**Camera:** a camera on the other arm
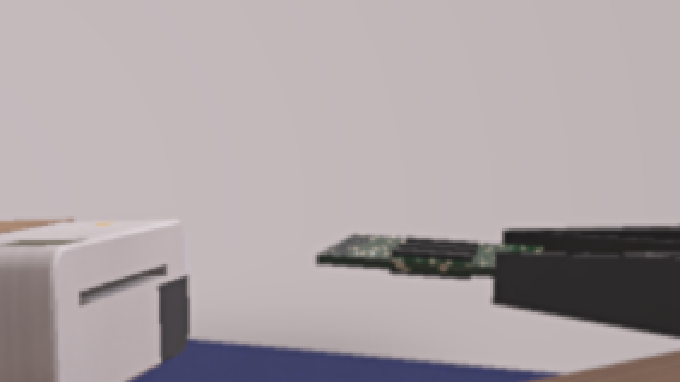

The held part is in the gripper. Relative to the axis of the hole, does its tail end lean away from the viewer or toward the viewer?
away

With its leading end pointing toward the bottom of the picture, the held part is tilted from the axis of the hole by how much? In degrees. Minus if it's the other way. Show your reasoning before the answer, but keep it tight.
Leading end at (335, 247)
20 mm back along its center line: (466, 257)
If it were straight, that would be at (466, 246)
The difference has a component of 11.2 px toward the bottom of the picture
At about 6.35 px/mm, that's 11.2 / 6.35 = 1.8 mm
Its tail end leans asin(1.8 / 20) = 5° that way, so its leading end points toward the top of the picture
Final answer: -5

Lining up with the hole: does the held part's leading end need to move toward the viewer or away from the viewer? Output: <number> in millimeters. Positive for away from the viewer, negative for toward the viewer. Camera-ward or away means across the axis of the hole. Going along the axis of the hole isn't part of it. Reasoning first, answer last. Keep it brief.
Leading end at (335, 247), hole at (126, 283)
Gap along the axis ≈ 34.3 mm
Pushed straight in, it lands at (130, 250)
Its miss has a component of 4.0 px away from the viewer
Scale that way ≈ 1.64 px/mm
Offset = 4.0 / 1.64 = 2.4 mm
Final answer: -2.4

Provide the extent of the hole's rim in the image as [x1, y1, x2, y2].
[79, 264, 166, 306]

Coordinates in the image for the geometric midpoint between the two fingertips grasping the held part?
(497, 262)

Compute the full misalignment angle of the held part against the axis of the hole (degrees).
6
